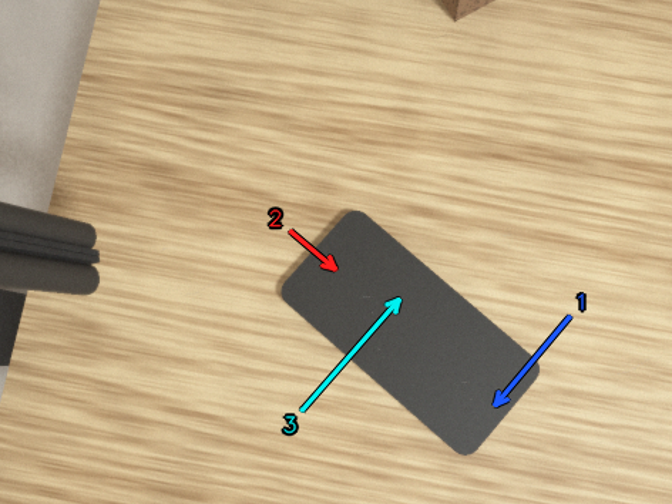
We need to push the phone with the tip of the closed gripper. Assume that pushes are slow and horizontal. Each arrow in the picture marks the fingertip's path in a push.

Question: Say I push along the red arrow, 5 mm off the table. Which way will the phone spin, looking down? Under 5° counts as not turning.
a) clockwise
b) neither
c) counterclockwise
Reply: b
